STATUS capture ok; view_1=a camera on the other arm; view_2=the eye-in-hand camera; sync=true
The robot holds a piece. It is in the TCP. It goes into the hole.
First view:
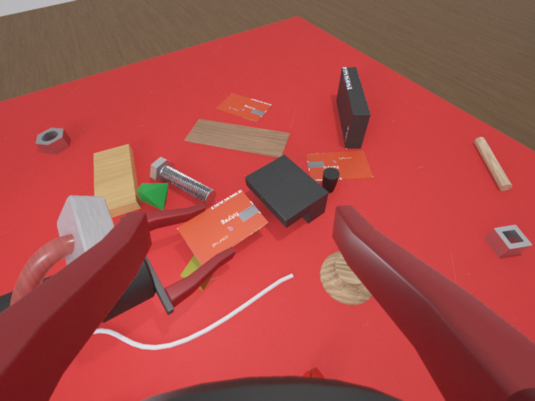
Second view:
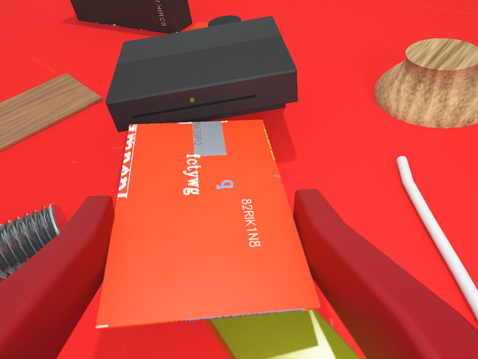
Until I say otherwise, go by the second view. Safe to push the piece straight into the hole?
Not yet. Twist the piece 10° counterclockwise, as seen from its rear end. Shift the piece 0.1 cm left. Then guide it straight in.
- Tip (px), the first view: [254, 205]
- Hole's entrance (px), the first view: [262, 199]
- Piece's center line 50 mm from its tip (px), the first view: [218, 228]
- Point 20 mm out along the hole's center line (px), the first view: [248, 208]
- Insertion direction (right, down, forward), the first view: [0.80, -0.49, 0.34]
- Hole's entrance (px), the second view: [193, 106]
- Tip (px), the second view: [197, 122]
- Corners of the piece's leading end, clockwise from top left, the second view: [133, 124], [259, 119], [259, 121], [133, 125]
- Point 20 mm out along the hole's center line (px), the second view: [194, 133]
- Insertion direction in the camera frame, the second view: [-0.10, -0.66, 0.74]
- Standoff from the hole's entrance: 1.2 cm
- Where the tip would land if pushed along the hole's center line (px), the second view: [196, 107]
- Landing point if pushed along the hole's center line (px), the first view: [262, 200]
